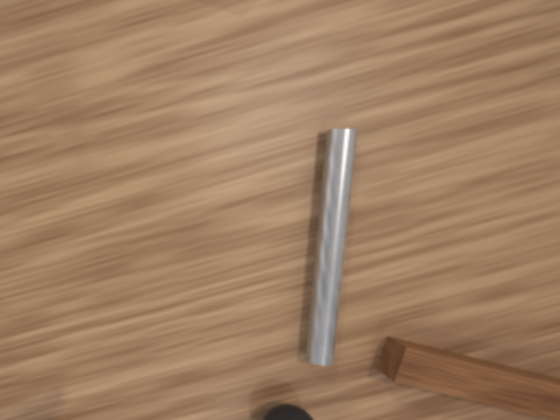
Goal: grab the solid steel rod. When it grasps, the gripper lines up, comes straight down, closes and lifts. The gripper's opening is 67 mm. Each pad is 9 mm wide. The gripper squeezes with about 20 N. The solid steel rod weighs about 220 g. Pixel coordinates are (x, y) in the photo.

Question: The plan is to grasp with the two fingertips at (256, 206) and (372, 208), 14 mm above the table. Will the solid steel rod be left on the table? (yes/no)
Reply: yes
